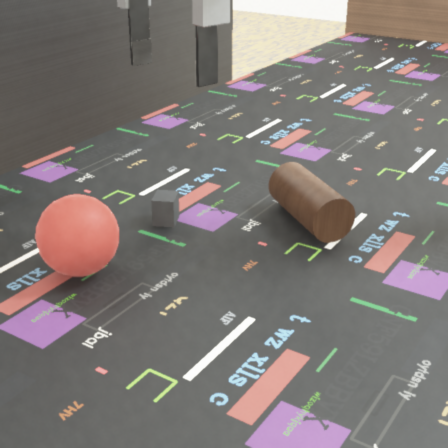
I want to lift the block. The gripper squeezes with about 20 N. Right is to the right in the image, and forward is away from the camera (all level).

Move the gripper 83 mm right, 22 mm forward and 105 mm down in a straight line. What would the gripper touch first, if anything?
The rod
